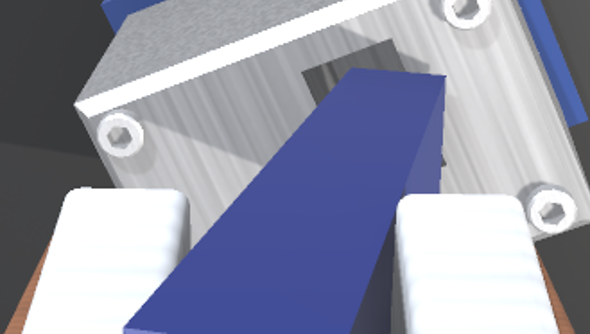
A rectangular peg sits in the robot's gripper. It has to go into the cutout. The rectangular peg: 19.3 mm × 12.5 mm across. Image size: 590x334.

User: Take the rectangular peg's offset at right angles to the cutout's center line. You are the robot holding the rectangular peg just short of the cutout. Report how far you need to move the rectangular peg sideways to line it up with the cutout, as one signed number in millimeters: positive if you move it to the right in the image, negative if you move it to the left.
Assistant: -2.7 mm
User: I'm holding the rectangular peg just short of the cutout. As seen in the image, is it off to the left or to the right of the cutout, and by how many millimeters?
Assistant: To the right, 2.7 mm
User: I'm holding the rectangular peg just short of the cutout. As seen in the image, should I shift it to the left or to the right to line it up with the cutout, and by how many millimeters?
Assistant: To the left, 2.7 mm
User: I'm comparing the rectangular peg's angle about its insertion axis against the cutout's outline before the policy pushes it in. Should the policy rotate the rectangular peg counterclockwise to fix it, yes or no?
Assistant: Yes.
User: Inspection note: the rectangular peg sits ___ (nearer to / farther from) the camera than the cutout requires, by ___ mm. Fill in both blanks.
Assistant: Farther from, 2.0 mm
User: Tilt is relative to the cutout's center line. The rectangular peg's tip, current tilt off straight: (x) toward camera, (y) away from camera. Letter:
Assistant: y
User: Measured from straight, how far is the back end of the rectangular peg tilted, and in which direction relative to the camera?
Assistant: 13°, toward the camera
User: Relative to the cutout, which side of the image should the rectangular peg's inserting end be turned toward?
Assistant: Left
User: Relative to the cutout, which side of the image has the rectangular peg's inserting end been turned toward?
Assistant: Right
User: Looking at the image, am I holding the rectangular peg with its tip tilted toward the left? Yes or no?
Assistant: No
